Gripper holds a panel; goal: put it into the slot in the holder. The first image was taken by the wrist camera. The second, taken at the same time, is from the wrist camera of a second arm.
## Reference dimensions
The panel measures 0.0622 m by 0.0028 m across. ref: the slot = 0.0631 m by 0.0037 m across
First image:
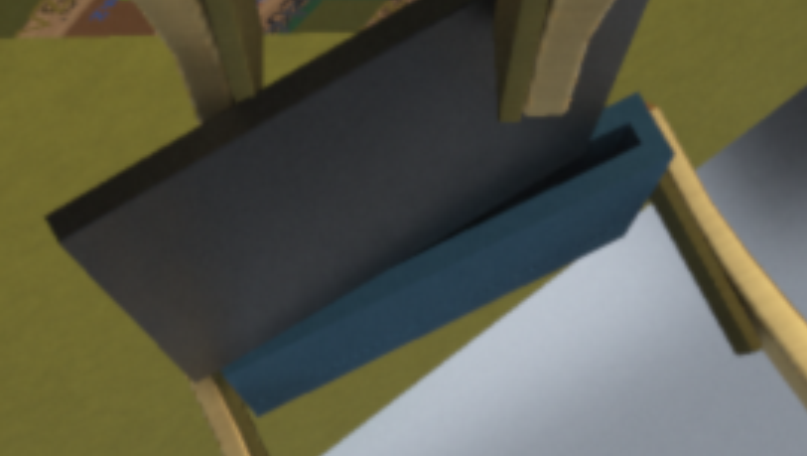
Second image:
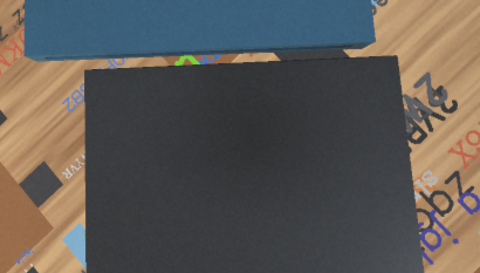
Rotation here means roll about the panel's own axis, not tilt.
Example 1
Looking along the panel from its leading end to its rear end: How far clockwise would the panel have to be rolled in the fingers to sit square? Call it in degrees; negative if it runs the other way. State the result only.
-29.9
